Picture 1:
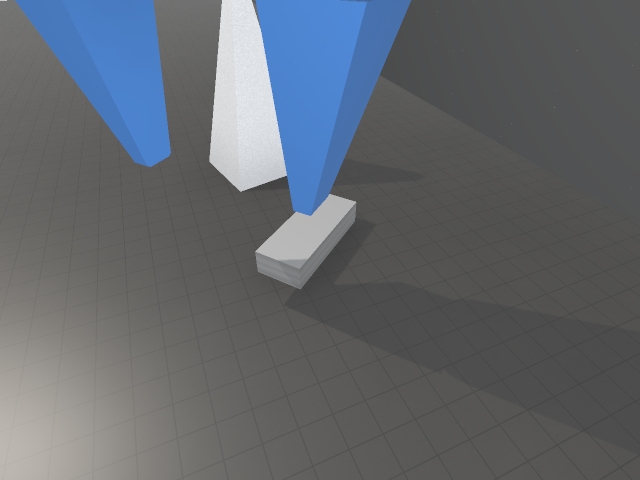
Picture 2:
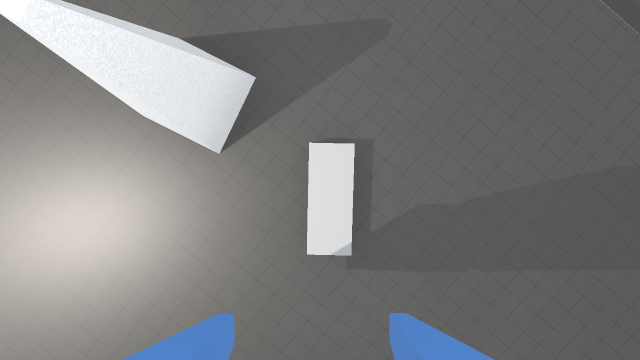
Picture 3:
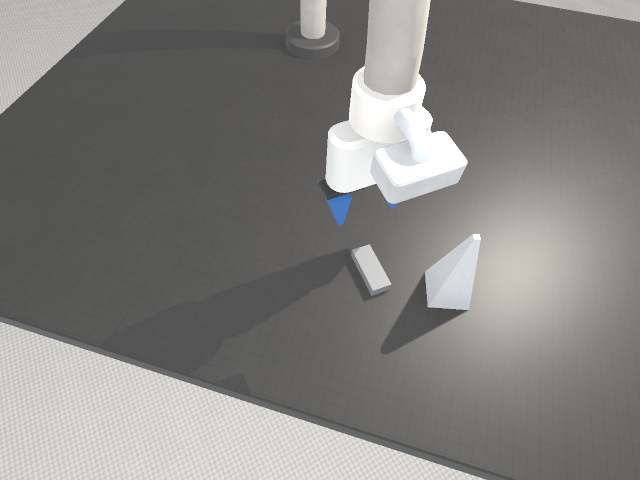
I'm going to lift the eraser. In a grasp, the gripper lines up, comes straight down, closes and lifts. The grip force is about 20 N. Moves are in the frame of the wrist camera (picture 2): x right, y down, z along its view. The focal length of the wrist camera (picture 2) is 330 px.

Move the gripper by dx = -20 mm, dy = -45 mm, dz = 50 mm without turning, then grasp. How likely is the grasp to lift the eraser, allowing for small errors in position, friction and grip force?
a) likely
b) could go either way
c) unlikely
c

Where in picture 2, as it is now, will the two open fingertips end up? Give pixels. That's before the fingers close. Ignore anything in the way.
[220, 197] and [330, 196]
